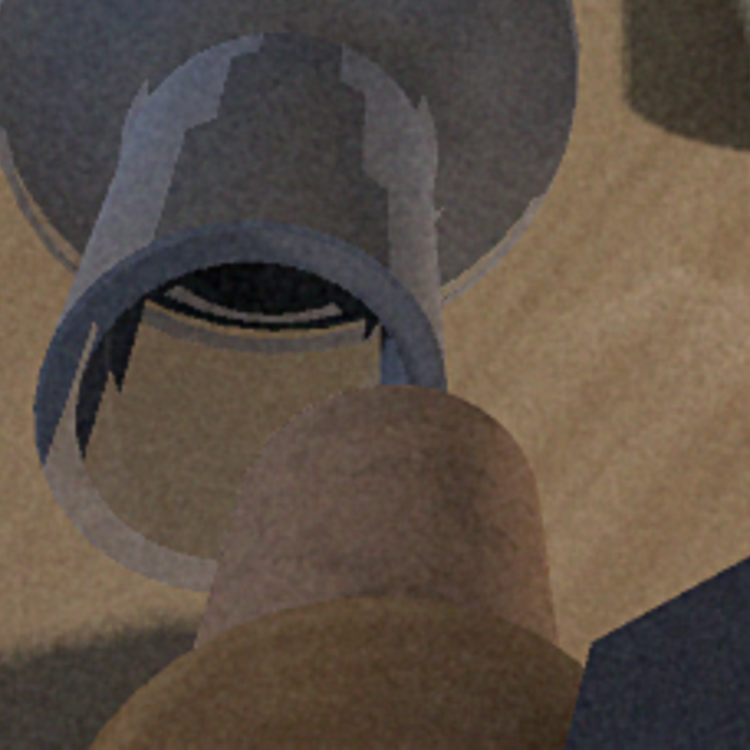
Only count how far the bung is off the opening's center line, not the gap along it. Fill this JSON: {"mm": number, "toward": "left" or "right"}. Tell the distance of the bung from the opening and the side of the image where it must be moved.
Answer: {"mm": 7.9, "toward": "left"}
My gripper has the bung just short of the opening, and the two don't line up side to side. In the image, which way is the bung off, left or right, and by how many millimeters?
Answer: Right, 7.9 mm
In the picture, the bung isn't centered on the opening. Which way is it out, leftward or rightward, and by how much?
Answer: Rightward, 7.9 mm
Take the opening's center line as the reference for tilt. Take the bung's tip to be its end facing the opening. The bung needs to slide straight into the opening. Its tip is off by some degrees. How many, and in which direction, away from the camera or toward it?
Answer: 2 degrees, toward the camera.
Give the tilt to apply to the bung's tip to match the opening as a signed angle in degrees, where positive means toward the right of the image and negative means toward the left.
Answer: -2°
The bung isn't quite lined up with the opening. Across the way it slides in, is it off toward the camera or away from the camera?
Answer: away
